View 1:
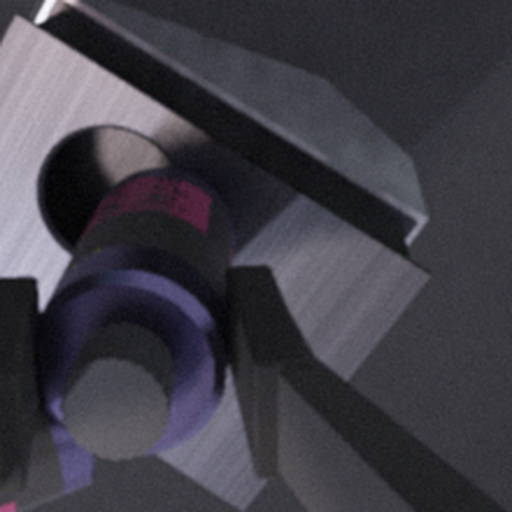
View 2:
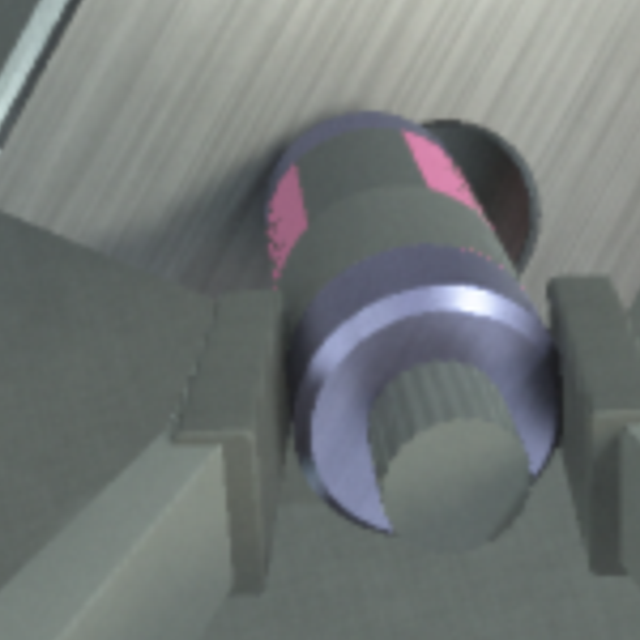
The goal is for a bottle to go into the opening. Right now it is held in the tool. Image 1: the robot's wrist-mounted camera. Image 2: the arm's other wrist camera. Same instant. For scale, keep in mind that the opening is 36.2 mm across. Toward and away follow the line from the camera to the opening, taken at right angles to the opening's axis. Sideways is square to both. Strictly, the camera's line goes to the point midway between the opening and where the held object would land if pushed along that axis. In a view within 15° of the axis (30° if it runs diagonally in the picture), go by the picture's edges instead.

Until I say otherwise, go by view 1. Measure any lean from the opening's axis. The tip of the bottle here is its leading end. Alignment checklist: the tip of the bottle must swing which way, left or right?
right
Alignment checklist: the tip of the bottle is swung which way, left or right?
left
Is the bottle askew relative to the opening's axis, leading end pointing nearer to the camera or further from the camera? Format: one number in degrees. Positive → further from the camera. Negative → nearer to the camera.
6.0
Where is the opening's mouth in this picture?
(110, 199)
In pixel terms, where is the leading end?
(164, 232)
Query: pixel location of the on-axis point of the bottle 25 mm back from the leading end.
(152, 271)
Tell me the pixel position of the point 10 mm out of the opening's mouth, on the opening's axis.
(99, 214)
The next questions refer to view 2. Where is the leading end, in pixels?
(363, 200)
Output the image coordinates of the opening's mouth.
(438, 225)
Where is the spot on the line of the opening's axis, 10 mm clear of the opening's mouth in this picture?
(454, 245)
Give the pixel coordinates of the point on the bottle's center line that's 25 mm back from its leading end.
(384, 265)
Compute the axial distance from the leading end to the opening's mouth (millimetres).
1.9
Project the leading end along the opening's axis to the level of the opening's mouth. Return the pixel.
(361, 197)
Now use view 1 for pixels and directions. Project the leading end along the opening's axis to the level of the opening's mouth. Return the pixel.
(165, 228)
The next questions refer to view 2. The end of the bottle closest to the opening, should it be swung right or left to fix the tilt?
It should be swung left.
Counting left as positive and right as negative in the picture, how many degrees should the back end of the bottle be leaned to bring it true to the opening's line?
-5.2°
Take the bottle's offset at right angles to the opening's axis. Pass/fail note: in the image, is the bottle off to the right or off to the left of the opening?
Off to the left
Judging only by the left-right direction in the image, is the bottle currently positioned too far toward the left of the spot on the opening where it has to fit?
Yes
